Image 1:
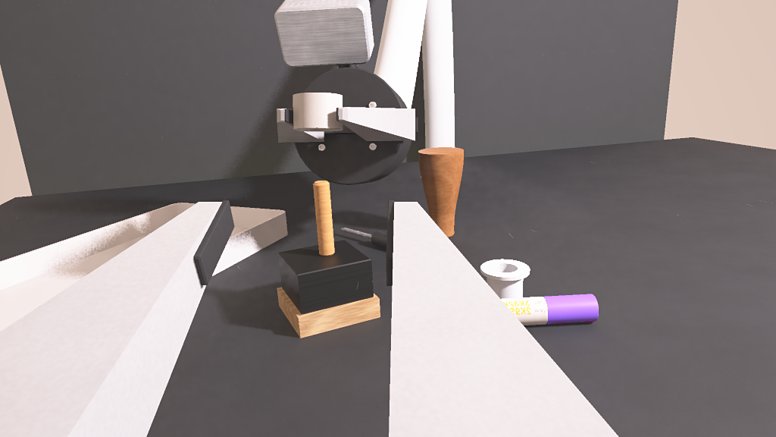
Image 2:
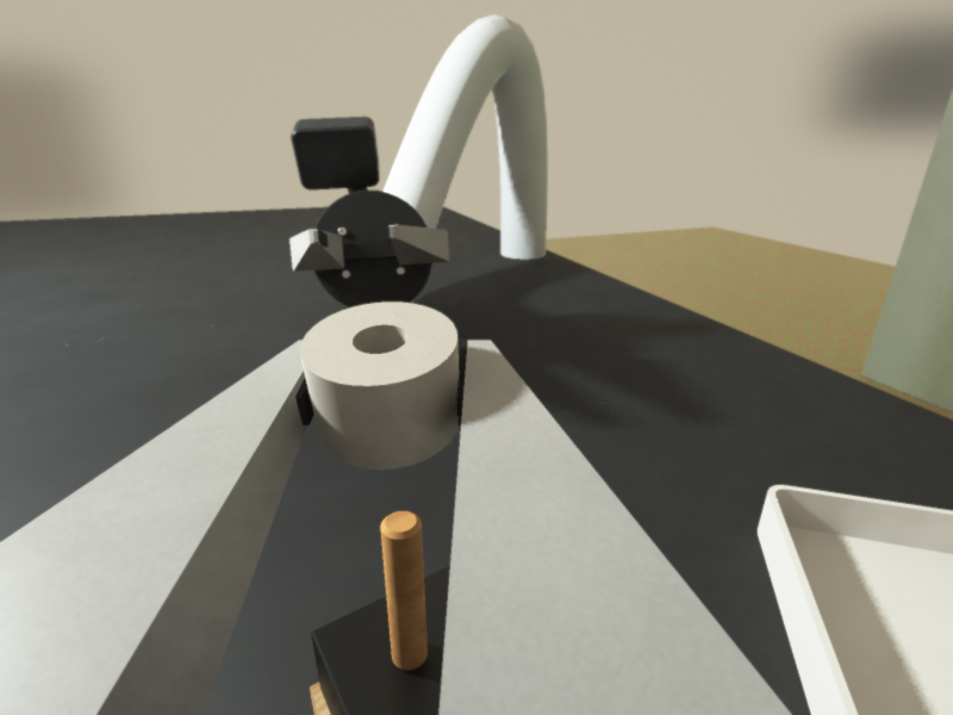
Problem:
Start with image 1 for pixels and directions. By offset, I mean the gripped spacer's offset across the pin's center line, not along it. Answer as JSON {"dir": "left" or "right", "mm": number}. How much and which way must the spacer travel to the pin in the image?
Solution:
{"dir": "left", "mm": 0.9}
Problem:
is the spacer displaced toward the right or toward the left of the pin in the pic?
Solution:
toward the right
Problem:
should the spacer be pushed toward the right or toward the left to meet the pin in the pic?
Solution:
toward the left
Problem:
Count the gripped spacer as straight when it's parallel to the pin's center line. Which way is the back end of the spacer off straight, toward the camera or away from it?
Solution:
Away from the camera, by 10.3°.
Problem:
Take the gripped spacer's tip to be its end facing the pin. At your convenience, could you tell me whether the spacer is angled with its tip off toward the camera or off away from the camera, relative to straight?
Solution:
Toward
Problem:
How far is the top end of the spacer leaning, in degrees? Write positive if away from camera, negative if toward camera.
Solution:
+10.3°
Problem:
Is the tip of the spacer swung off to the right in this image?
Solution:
No.
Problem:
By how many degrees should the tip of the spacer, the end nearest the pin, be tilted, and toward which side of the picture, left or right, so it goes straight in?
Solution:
3.7° to the right
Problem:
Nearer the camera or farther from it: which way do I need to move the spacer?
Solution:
Nearer the camera.
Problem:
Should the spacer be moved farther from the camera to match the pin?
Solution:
No
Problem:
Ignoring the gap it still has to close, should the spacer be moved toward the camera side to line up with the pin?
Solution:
Yes
